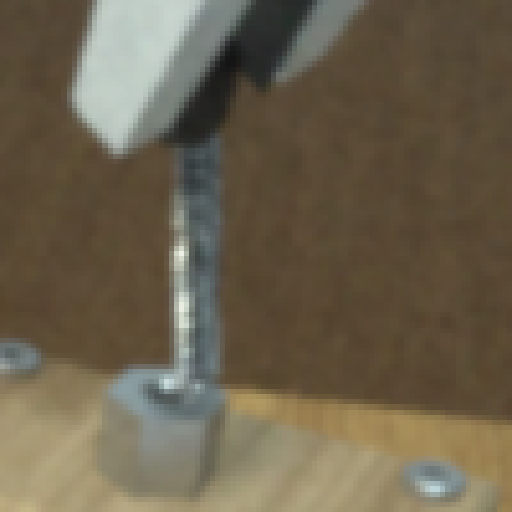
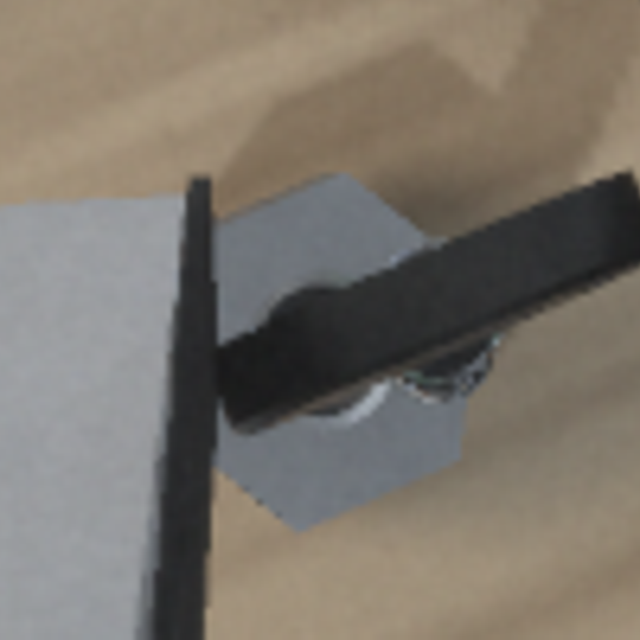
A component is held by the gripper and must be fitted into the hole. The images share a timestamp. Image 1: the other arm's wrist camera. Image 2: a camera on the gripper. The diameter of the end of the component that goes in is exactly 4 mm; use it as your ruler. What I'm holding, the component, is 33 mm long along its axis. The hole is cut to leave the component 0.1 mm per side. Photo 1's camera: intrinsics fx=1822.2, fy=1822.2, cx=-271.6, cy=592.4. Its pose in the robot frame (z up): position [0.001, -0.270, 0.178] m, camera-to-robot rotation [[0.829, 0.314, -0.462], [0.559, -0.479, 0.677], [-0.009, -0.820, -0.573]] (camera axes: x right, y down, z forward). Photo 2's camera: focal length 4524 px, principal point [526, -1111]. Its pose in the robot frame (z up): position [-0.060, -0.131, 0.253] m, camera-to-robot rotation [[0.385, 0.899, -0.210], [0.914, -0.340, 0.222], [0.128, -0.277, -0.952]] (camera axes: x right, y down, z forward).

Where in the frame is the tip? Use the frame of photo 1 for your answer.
[195, 377]

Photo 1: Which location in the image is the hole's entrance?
[167, 393]

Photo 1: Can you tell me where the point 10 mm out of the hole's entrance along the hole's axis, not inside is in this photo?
[181, 297]

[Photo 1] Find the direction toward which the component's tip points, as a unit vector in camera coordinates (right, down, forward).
[0.14, 0.81, 0.57]

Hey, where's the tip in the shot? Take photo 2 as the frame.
[437, 343]

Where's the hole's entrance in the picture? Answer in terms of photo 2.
[322, 350]

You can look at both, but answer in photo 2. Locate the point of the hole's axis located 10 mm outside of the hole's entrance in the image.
[349, 360]

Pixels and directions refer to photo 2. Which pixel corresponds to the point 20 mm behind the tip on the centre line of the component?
[436, 318]

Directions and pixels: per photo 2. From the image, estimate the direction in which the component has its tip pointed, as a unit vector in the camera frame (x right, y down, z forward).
[-0.02, 0.34, 0.94]

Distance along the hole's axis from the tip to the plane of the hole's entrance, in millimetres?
0.4 mm

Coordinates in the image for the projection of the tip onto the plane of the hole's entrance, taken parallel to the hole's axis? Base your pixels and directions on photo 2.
[436, 343]

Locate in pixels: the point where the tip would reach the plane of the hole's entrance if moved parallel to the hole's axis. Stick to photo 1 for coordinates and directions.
[195, 381]

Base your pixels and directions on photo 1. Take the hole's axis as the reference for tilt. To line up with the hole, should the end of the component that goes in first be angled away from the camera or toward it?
toward

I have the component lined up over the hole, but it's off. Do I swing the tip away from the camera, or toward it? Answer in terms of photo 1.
Toward the camera.

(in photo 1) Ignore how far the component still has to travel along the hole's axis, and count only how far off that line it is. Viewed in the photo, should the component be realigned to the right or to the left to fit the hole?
Left

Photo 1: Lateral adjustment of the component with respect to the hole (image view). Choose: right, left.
Left

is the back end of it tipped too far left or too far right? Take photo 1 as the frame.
left

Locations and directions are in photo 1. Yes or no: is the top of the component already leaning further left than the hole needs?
yes

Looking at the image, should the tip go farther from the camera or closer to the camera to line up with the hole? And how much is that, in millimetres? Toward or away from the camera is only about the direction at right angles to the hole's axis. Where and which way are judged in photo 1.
3.0 mm closer

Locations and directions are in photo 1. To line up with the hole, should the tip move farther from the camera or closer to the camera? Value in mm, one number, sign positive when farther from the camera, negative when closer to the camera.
-3.0

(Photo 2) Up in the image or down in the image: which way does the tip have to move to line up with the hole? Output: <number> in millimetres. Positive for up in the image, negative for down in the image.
-0.2

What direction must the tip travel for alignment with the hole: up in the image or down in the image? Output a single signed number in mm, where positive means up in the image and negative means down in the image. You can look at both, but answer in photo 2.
-0.2

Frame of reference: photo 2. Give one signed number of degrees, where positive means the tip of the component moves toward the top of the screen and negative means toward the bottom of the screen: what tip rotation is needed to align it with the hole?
3.6

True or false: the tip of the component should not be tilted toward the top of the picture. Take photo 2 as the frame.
False
